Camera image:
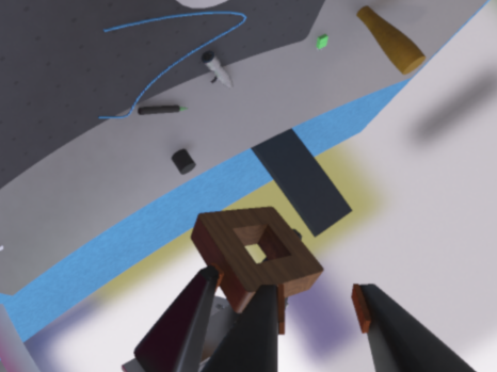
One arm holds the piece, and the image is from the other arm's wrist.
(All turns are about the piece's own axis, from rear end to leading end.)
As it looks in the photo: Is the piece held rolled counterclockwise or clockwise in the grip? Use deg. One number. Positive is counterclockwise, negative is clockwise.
-12
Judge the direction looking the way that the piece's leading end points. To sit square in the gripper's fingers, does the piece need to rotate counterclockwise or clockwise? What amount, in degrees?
12 degrees clockwise
